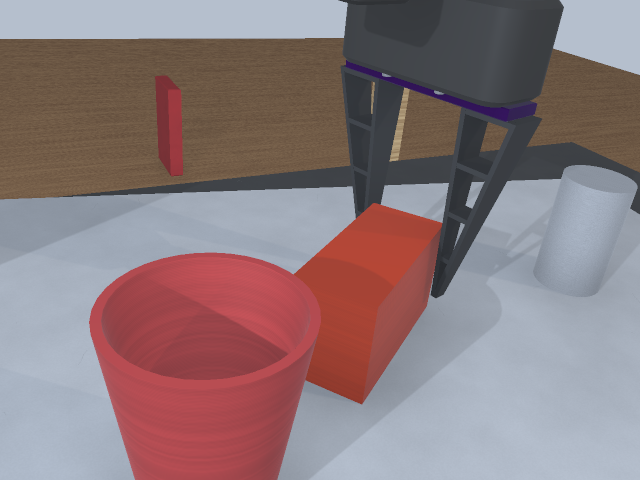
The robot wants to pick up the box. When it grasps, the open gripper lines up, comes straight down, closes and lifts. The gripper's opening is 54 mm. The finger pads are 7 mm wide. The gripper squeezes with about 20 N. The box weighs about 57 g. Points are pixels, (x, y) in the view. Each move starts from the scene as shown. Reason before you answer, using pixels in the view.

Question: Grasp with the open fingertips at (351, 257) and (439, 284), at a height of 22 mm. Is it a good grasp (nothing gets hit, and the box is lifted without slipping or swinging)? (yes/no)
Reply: Way in: clear.
The fingers overlap it by 34 mm from their tips.
Width at the pads: 42 mm
Once gripped, the pads press on it head-on.
Weight: about 57 g
Center of mass: (368, 293), 39 mm horizontally from the middle of where it's gripped
The pads can hold that.
Answer: yes

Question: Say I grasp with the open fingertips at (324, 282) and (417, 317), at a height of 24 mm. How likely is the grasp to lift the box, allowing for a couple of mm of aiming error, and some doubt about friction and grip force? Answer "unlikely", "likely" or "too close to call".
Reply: Way in: clear.
The fingers overlap it by 32 mm from their tips.
Width at the pads: 42 mm
Once gripped, the pads press on it head-on.
Weight: about 57 g
Center of mass: (368, 293), 2 mm horizontally from the middle of where it's gripped
The pads can hold that.
Answer: likely

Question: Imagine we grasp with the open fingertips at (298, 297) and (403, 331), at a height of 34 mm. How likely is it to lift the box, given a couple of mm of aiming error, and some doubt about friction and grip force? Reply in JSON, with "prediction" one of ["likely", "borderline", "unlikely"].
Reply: Way in: clear.
The fingers overlap it by 22 mm from their tips.
Width at the pads: 42 mm
Once gripped, the pads press on it head-on.
Weight: about 57 g
Center of mass: (368, 293), 31 mm horizontally from the middle of where it's gripped
The pads can hold that.
Answer: {"prediction": "likely"}

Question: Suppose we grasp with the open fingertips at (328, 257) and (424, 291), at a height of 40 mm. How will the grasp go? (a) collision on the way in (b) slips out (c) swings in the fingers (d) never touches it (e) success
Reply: Way in: clear.
The fingers overlap it by 16 mm from their tips.
Width at the pads: 42 mm
Once gripped, the pads press on it head-on.
Weight: about 57 g
Center of mass: (368, 293), 1 mm horizontally from the middle of where it's gripped
The pads can hold that.
Answer: e

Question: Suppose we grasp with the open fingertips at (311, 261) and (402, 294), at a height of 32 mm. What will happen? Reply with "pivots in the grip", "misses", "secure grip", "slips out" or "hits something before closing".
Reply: Way in: a finger hits the box at (419, 254).
Answer: hits something before closing

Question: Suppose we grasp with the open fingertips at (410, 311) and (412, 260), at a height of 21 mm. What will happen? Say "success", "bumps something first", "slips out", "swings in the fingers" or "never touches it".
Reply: Way in: a finger hits the box at (416, 259).
Answer: bumps something first

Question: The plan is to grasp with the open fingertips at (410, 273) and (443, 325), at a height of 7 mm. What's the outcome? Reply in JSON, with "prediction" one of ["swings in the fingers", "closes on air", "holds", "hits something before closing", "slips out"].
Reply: Way in: clear.
The fingers overlap it by 49 mm from their tips.
They meet a corner or a slope.
That's too steep for friction to hold.
Answer: {"prediction": "slips out"}

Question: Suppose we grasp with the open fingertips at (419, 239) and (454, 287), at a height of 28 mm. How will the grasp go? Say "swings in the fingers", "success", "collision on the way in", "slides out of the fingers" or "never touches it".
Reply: Way in: clear.
The fingers overlap it by 28 mm from their tips.
They meet a corner or a slope.
That's too steep for friction to hold.
Answer: slides out of the fingers
